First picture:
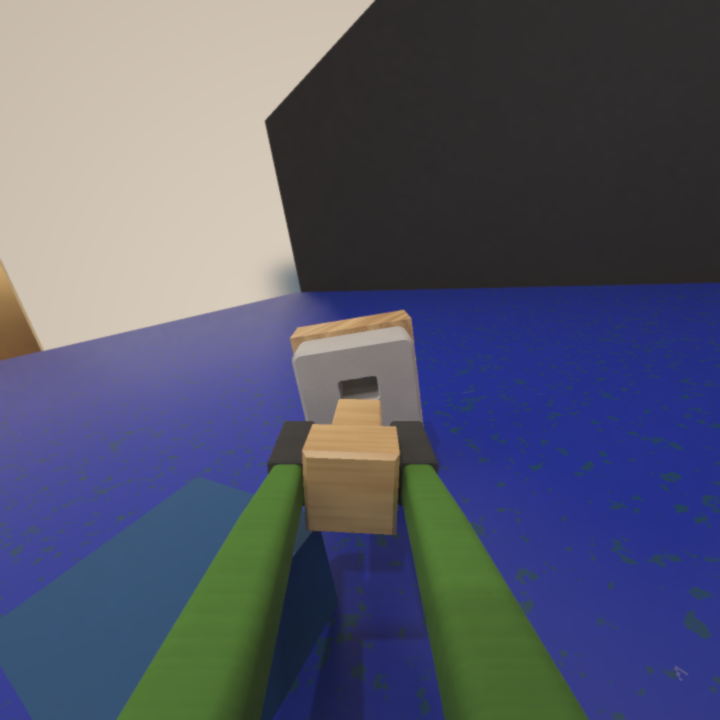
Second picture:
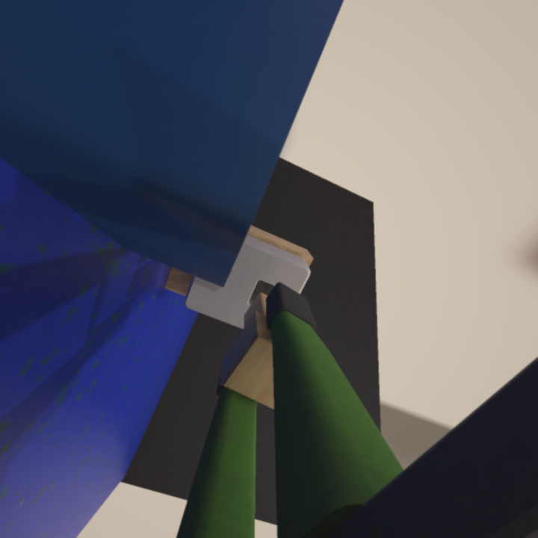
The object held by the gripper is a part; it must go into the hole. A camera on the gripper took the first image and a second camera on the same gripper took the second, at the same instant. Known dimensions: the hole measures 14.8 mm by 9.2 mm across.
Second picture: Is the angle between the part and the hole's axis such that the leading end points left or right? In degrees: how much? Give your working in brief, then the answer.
Leading end at (259, 307)
30 mm back along its center line: (264, 346)
If it were straight, that would be at (258, 348)
The difference has a component of 6.3 px right
At about 2.95 px/mm, that's 6.3 / 2.95 = 2.1 mm
Its back end leans asin(2.1 / 30) = 4° that way, so its leading end points left
Final answer: left, 4 degrees
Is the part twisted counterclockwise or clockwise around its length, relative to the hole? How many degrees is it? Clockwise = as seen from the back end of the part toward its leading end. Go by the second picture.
clockwise, 10 degrees
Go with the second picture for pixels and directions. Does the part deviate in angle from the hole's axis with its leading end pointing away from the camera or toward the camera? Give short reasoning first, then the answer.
If it were straight, the part would be seen about 27° from end-on
It's seen about 26° from end-on
Its back end leans 27 - 26 = 1° toward the camera, so its leading end points away from the camera
Final answer: away
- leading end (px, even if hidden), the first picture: (359, 410)
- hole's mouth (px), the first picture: (359, 390)
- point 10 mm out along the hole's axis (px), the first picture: (359, 401)
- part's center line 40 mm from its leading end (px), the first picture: (351, 484)
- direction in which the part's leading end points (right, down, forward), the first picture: [0.06, -0.26, 0.96]
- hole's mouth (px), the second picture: (261, 295)
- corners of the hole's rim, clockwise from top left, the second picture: (258, 279), (275, 286), (263, 310), (247, 304)
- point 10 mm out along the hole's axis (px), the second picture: (260, 304)
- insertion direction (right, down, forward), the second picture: [0.00, -0.31, 0.95]
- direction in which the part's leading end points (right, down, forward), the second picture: [-0.07, -0.28, 0.96]
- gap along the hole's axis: 15.0 mm
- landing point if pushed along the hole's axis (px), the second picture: (259, 294)
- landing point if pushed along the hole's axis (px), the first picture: (358, 392)
